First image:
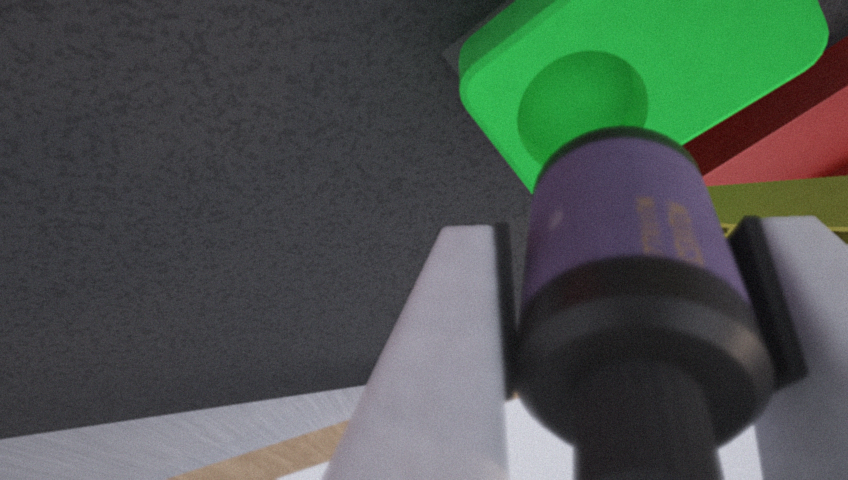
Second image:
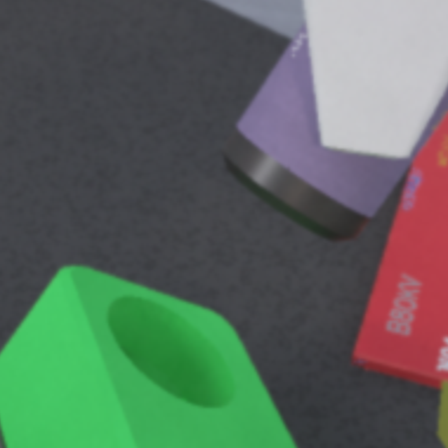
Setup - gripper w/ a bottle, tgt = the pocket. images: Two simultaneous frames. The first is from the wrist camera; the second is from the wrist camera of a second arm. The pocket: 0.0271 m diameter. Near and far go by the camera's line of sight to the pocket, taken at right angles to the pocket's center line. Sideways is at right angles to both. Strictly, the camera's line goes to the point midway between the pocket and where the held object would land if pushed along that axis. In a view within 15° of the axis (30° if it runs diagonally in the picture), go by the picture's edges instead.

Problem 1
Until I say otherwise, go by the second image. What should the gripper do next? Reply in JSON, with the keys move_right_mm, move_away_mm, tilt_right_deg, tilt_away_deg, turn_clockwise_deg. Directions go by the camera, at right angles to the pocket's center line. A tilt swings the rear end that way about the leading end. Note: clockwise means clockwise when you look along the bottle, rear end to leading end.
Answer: {"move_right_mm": 1.4, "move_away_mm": -0.7, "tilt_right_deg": 4, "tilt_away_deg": -9, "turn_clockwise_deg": 0}
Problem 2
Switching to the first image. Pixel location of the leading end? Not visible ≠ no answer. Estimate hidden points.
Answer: (613, 194)
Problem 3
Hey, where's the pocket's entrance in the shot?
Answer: (581, 116)
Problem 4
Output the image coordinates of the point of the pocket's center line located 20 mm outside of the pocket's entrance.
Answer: (602, 154)
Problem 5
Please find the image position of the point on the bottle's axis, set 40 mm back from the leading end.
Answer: (635, 388)
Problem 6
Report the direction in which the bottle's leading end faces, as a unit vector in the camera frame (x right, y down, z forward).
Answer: [0.21, -0.58, 0.79]
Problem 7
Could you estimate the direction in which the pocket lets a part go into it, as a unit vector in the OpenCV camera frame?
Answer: [0.05, -0.54, 0.84]
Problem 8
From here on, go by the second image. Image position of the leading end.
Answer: (282, 202)
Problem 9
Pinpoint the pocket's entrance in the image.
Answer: (172, 350)
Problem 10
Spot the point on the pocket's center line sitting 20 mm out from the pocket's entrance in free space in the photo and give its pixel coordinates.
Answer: (240, 266)
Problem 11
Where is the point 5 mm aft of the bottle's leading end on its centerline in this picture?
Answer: (300, 176)
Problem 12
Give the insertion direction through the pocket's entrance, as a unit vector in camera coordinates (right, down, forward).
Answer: [-0.55, 0.71, 0.45]
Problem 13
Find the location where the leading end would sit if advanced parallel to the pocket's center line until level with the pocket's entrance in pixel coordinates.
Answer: (167, 343)
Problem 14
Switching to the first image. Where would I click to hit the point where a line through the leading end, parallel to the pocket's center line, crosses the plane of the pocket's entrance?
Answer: (577, 122)
